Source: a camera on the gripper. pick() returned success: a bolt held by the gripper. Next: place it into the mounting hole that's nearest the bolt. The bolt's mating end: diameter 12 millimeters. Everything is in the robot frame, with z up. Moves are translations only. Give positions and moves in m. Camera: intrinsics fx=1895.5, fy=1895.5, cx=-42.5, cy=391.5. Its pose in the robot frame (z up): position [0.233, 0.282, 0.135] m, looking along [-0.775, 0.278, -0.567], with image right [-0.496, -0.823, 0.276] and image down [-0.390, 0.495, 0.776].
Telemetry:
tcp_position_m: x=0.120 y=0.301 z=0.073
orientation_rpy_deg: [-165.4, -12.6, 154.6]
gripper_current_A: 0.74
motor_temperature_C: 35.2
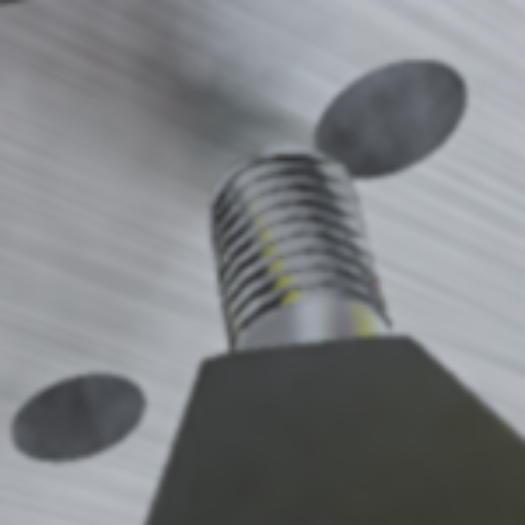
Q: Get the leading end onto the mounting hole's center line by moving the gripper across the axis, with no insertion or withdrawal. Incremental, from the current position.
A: x=-0.003 y=-0.010 z=0.000
